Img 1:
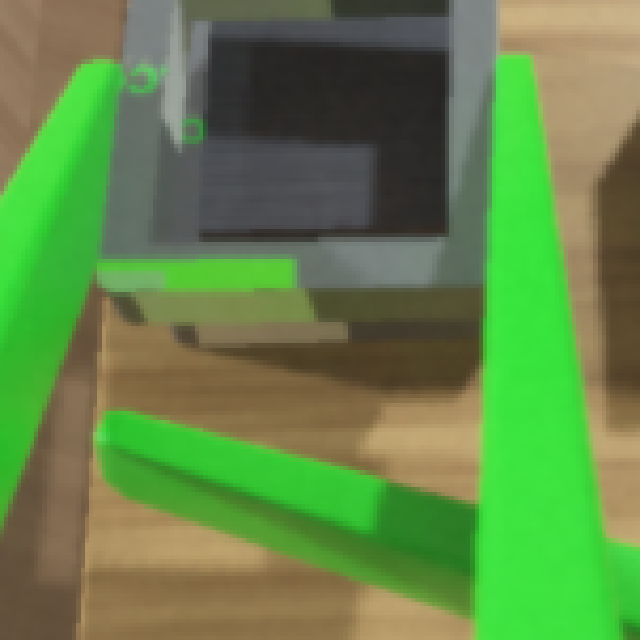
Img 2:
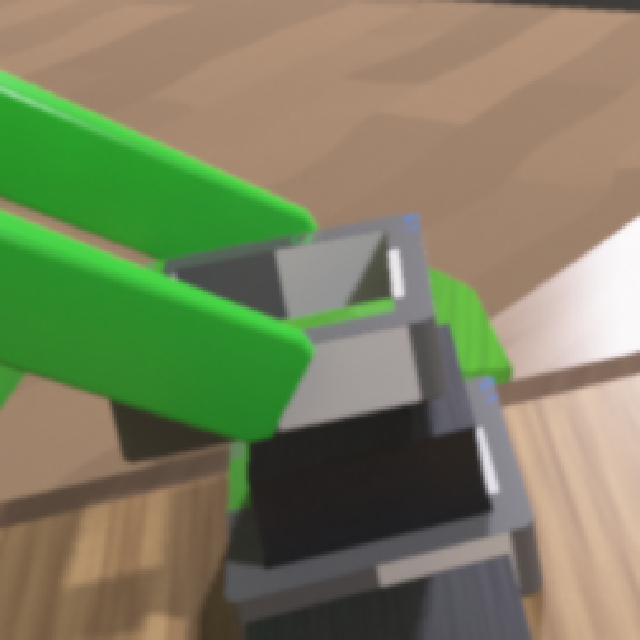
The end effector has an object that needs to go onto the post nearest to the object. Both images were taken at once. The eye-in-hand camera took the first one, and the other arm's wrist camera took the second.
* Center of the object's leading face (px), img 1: (318, 143)
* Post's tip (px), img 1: (334, 103)
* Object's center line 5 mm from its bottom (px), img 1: (311, 119)
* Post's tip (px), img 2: (356, 395)
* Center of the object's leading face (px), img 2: (292, 362)
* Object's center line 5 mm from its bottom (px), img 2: (284, 319)
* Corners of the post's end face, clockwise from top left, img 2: (248, 367), (449, 322), (476, 425), (246, 481)
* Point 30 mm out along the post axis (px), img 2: (304, 137)
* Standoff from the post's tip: 5.0 mm
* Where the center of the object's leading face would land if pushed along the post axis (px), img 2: (301, 402)
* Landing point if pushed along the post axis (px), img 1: (320, 165)
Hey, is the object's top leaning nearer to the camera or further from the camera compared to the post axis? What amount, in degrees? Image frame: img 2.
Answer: 4° further
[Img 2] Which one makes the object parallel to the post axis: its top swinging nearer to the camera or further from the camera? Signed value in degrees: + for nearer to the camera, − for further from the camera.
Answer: 4
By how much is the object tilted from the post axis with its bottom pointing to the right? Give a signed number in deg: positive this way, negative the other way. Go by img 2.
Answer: -1
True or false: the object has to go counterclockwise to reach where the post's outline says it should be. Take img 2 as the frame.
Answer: True.
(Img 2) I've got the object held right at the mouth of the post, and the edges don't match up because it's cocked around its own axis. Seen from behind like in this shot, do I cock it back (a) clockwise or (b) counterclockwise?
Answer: b
